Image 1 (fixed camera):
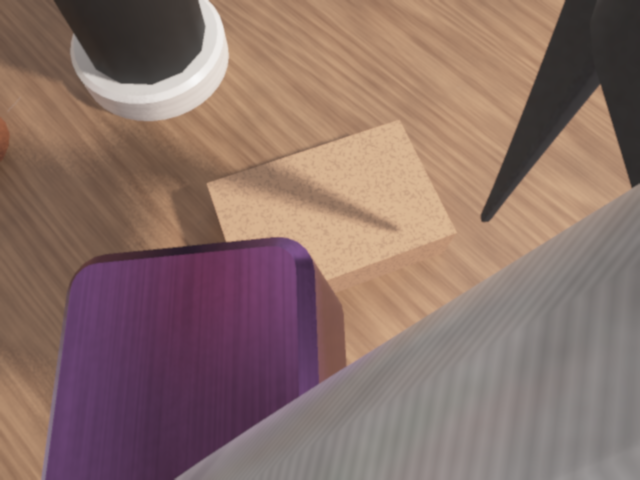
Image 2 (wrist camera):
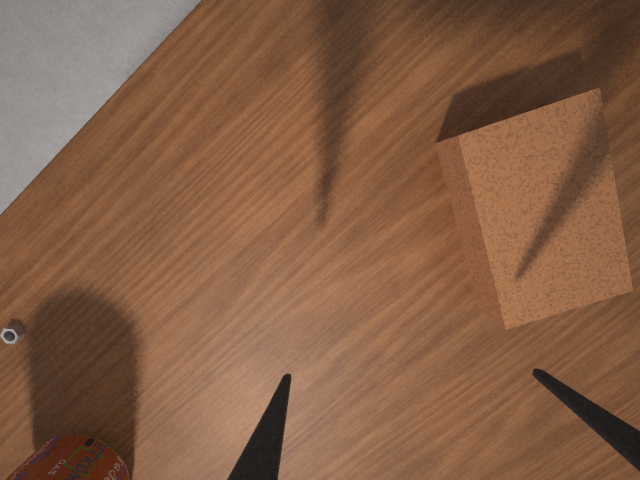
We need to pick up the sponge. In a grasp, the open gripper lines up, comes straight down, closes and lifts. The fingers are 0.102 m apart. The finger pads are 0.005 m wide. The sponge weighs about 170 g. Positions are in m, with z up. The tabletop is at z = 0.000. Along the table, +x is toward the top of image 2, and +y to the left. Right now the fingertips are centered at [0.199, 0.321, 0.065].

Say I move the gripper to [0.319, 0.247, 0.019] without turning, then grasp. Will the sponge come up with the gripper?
No.
